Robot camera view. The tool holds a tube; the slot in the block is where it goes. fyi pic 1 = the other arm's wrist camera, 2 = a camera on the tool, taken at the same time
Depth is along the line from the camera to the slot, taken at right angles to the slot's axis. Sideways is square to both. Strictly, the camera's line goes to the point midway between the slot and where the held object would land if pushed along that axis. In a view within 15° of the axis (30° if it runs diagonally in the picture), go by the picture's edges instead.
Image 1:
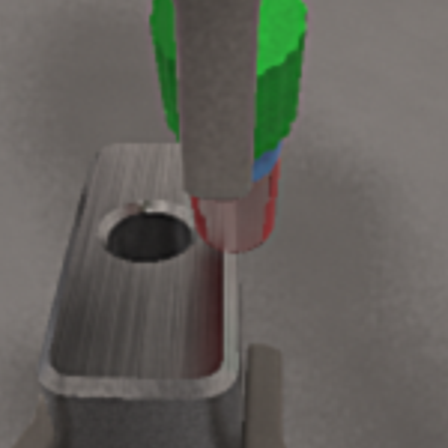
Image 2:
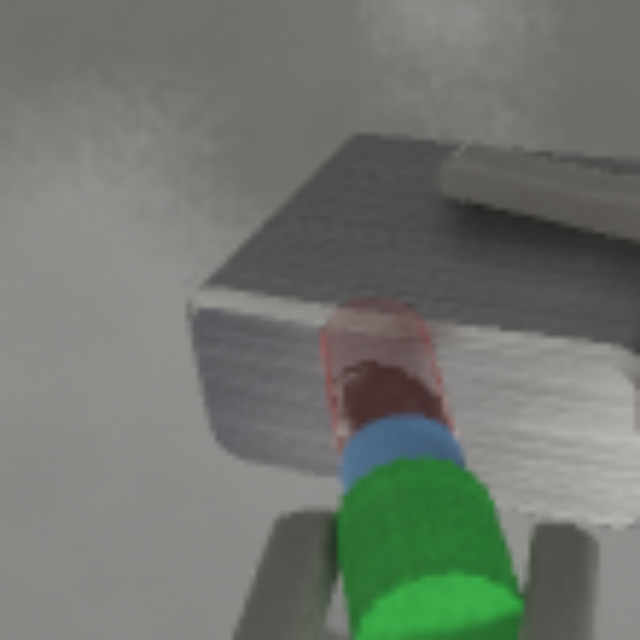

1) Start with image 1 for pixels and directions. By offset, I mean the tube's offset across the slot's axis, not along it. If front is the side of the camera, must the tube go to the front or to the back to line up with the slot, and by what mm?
To the back, 1.5 mm.
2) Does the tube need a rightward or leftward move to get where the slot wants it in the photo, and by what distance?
Leftward, 10.0 mm
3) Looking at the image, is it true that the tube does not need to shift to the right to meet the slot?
Yes
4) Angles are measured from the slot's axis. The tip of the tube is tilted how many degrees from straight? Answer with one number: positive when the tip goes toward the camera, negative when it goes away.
-30°
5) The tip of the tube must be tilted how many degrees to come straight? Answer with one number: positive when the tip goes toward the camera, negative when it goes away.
+30°
